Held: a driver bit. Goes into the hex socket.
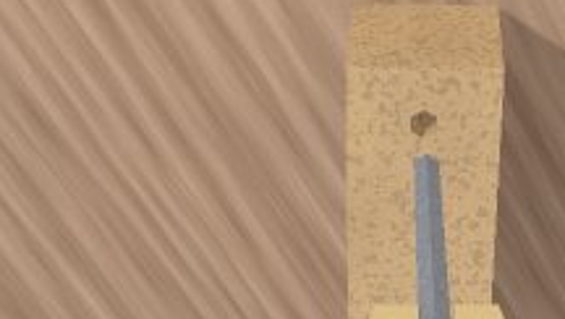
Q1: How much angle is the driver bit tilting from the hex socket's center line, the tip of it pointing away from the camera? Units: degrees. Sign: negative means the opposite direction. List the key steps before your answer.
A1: Tip at (426, 167)
30 mm back along its center line: (430, 246)
If it were straight, that would be at (426, 276)
The difference has a component of 28.7 px closer to the camera
At about 7.06 px/mm, that's 28.7 / 7.06 = 4.1 mm
Its rear end leans asin(4.1 / 30) = 8° that way, so its tip points farther from the camera
So: 8
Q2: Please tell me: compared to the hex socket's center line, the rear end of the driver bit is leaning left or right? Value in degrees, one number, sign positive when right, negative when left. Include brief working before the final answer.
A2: Tip at (426, 167)
30 mm back along its center line: (430, 246)
If it were straight, that would be at (426, 276)
The difference has a component of 3.6 px right
At about 8.12 px/mm, that's 3.6 / 8.12 = 0.4 mm
Its rear end leans asin(0.4 / 30) = 1° that way, so its tip points left
So: 1
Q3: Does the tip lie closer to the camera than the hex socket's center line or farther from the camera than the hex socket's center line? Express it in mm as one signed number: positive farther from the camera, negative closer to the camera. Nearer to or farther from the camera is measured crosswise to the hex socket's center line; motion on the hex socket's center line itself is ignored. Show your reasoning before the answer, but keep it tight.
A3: Tip at (426, 167), hex socket at (423, 124)
Gap along the axis ≈ 21.6 mm
Pushed straight in, it lands at (426, 102)
Its miss has a component of 21.6 px closer to the camera
Scale that way ≈ 6.09 px/mm
Offset = 21.6 / 6.09 = 3.5 mm
So: -3.5
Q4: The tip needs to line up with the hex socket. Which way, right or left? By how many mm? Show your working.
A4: Tip at (426, 167), hex socket at (423, 124)
Gap along the axis ≈ 21.6 mm
Pushed straight in, it lands at (426, 102)
Its miss has a component of 2.5 px right
Scale that way ≈ 6.58 px/mm
Offset = 2.5 / 6.58 = 0.4 mm
So: left, 0.4 mm
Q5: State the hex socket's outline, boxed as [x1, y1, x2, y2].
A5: [410, 110, 437, 137]
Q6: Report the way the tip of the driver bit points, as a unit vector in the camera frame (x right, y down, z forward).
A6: [-0.02, -0.46, 0.89]
